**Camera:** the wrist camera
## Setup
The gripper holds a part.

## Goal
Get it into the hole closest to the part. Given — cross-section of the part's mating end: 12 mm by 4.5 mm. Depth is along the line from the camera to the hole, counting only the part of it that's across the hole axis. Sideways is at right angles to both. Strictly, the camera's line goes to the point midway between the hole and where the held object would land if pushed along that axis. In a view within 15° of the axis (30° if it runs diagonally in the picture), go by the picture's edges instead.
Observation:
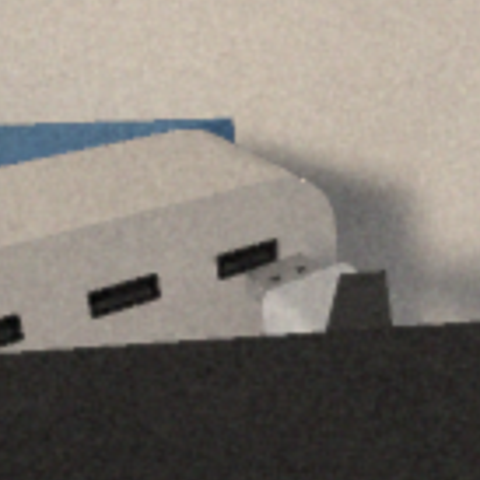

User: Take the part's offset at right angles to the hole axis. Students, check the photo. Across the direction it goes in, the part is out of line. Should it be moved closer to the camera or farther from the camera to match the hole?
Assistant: Closer
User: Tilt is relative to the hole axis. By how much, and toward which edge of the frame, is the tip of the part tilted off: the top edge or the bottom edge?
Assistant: 3° toward the top edge
